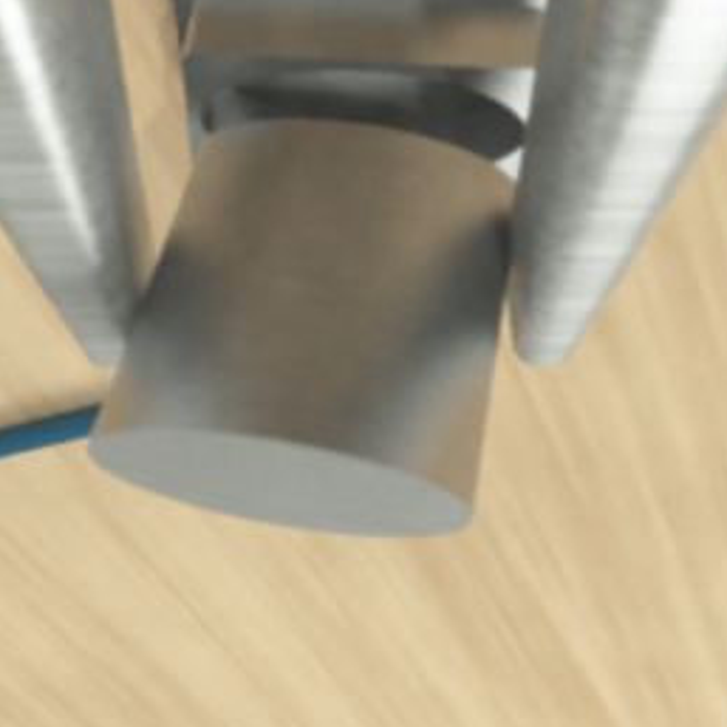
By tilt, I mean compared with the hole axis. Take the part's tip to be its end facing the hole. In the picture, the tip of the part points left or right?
right
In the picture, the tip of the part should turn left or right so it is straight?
left
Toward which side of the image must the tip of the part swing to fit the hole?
Left
